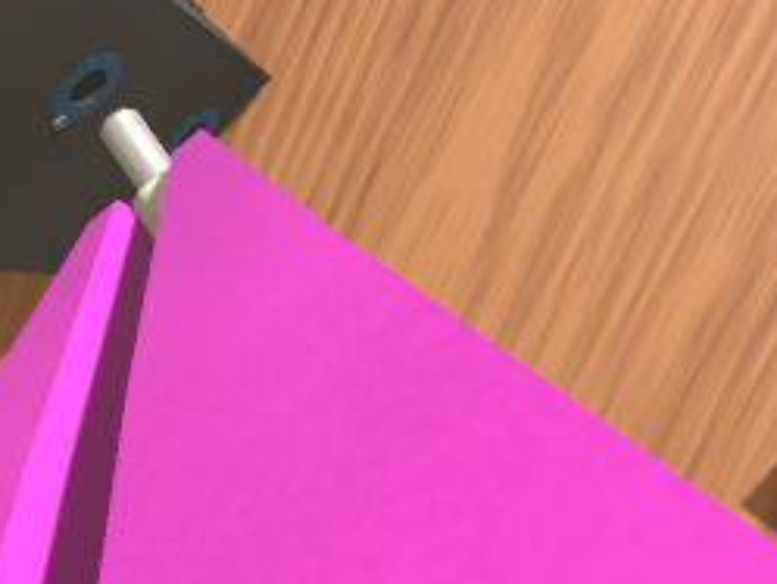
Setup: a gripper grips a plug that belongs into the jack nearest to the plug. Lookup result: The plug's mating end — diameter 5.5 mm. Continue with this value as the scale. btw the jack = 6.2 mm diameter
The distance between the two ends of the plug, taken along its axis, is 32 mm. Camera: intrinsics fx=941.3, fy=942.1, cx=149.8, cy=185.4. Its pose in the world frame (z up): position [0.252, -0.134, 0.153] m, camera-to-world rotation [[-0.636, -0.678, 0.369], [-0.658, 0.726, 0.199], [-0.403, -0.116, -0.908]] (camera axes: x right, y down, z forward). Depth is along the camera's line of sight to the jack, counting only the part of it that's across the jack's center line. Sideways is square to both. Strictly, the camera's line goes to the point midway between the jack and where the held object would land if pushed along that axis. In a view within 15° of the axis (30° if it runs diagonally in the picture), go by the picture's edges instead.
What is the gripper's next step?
Swing the plug's rear end 8 degrees right and 2 degrees towards the camera, pivoting on its tip. Move the plug 0.6 mm towards the camera. Then guide it straight in.

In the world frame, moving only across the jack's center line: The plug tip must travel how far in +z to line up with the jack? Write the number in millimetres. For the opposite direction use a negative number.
0.6

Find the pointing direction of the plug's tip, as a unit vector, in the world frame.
[0.99, -0.14, 0.01]

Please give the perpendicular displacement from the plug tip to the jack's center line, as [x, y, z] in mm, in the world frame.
[0.0, -0.3, 0.6]

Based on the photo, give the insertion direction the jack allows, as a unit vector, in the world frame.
[1.00, 0.00, 0.00]
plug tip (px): (115, 118)
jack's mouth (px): (88, 87)
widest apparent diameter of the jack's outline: 49 px
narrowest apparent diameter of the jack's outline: 23 px
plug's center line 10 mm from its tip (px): (158, 180)
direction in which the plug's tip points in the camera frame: [-0.54, -0.78, 0.32]
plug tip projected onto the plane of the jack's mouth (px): (88, 90)
